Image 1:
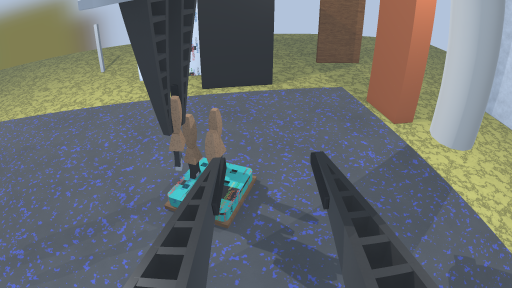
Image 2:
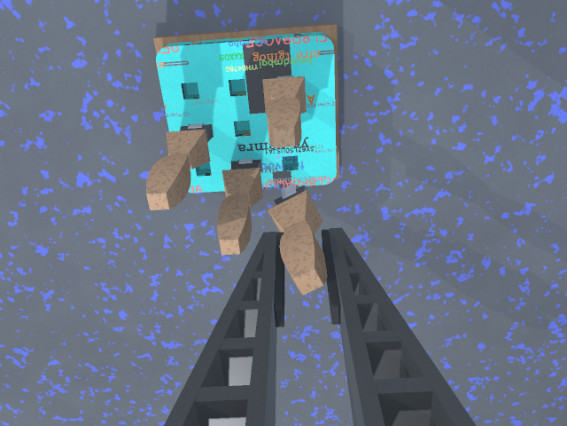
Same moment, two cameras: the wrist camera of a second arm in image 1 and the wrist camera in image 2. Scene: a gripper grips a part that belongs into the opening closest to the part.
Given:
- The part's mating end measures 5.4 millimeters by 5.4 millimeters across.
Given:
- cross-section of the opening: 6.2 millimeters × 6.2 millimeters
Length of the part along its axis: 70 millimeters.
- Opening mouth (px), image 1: (185, 186)
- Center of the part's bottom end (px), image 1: (179, 168)
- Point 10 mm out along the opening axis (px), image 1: (184, 177)
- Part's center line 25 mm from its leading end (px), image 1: (177, 146)
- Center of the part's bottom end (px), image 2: (290, 192)
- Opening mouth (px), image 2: (290, 163)
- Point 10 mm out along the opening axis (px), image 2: (290, 172)
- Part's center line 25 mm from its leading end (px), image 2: (295, 215)
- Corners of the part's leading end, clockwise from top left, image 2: (281, 189), (294, 182), (300, 194), (287, 201)
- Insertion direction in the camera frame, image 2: [0.01, -0.46, 0.89]
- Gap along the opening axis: 18.7 mm
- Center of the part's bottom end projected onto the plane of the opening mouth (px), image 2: (290, 172)
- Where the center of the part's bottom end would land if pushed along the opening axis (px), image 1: (182, 185)

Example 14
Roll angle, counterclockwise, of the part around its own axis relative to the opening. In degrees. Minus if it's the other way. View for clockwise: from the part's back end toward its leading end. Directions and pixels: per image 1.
+23.2

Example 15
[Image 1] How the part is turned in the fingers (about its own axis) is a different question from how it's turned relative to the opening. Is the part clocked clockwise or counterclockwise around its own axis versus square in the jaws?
Counterclockwise

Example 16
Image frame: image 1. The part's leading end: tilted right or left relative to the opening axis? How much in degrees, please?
3.8° left

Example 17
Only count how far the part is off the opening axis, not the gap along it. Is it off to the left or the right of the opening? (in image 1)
left

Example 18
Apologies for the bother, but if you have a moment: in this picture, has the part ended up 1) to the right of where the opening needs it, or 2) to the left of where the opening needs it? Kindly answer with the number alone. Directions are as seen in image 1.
2

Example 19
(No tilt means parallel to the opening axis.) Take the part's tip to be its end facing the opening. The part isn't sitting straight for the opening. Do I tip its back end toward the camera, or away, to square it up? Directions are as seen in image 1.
Away

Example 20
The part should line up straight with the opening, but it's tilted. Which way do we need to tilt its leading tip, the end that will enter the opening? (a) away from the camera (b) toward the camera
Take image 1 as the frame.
b

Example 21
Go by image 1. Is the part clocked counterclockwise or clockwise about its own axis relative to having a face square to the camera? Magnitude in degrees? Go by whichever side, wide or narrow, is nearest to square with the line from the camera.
Hard to tell from this view: somewhere between 19.0° clockwise and 43.0° counterclockwise. I'd look again from closer, or from another side.

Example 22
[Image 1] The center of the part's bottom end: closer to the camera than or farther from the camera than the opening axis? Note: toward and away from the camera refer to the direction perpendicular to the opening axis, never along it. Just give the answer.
Farther

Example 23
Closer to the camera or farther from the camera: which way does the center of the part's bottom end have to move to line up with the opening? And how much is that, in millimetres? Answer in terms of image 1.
2.7 mm closer

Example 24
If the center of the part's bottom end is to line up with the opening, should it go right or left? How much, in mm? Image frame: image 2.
0.0 mm
